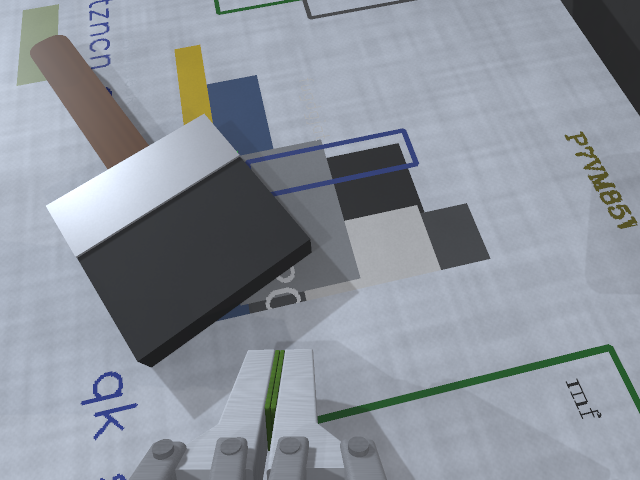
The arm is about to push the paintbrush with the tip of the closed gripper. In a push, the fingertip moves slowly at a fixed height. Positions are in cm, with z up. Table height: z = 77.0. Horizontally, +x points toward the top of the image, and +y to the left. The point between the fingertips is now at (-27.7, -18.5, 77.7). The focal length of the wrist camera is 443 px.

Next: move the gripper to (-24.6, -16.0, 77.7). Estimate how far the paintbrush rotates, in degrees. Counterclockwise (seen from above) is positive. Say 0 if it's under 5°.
0

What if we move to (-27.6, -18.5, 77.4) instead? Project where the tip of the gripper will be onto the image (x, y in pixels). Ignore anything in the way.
(282, 367)

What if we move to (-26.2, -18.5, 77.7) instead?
(283, 324)

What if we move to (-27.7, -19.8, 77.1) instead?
(322, 371)
